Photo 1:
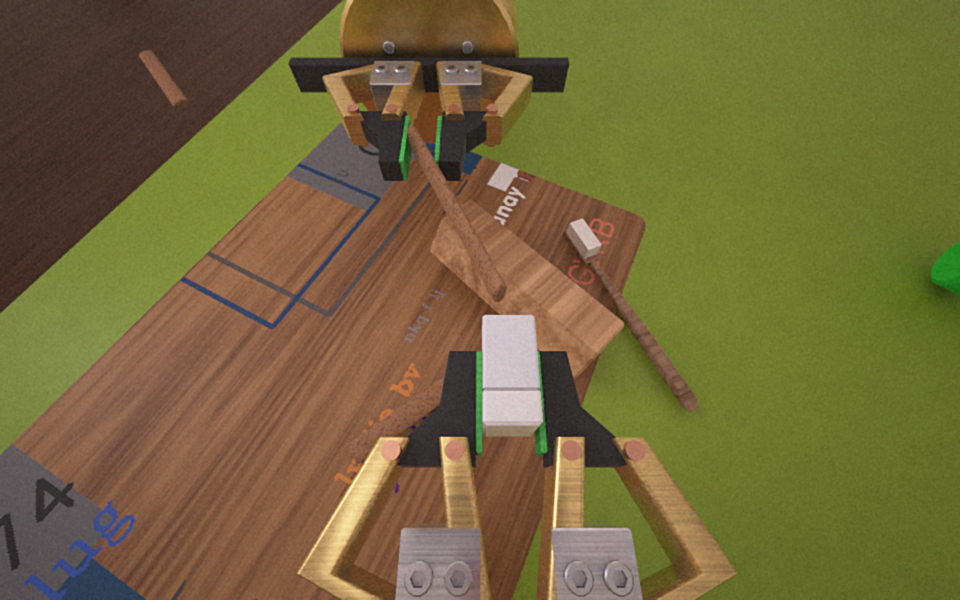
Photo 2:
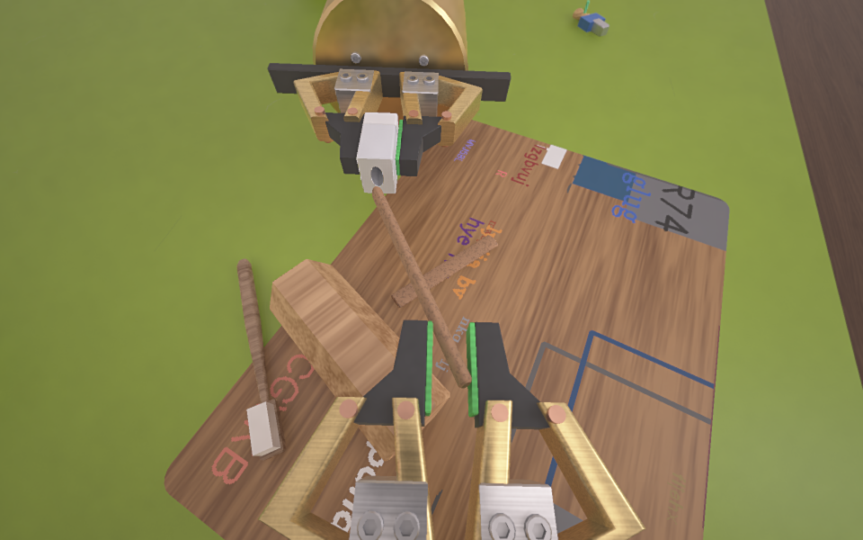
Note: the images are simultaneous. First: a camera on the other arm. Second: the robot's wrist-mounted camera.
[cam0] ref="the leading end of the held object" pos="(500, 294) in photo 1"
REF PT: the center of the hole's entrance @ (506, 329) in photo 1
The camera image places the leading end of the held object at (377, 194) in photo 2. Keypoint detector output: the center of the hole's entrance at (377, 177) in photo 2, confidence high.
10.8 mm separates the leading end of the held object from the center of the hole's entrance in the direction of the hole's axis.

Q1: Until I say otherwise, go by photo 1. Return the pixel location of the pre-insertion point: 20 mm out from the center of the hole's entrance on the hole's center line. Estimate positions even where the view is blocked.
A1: (504, 272)

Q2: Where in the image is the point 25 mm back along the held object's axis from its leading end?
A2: (467, 235)

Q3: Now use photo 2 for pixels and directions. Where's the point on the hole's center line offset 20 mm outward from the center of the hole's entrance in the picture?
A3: (371, 215)

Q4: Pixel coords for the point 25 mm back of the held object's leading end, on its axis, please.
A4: (399, 242)

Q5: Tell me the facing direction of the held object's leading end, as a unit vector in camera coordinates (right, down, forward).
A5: [-0.40, -0.80, 0.44]

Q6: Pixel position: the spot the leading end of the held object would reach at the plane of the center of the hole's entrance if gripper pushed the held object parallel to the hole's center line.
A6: (380, 174)

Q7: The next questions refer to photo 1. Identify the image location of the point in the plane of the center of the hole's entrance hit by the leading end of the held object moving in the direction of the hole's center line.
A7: (501, 327)

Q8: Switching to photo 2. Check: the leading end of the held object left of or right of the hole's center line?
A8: right

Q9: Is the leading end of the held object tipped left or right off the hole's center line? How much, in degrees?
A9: 24° left

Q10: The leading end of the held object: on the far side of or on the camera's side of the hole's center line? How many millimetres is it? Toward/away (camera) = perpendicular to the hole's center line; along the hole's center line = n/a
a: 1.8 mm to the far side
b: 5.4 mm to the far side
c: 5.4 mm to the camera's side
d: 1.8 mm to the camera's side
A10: d
